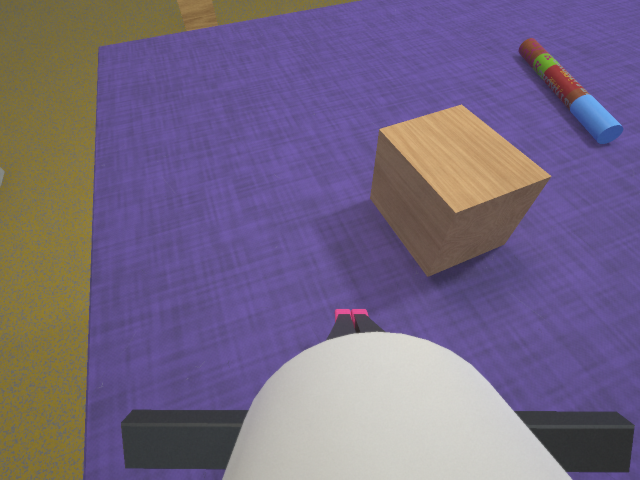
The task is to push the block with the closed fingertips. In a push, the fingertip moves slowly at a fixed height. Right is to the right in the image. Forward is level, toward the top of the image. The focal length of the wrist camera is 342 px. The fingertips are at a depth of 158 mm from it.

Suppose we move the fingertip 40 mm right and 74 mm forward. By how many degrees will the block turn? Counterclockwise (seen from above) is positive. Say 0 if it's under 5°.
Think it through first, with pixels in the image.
The push goes from (350, 322) to (411, 203).
In the image, it goes mostly up.
The center of mass is at (444, 189). Projected to the push's height, it's at (439, 202).
The push's line passes left of the center of mass.
Pushing up, left of the center of mass, turns it clockwise.
Answer: -18
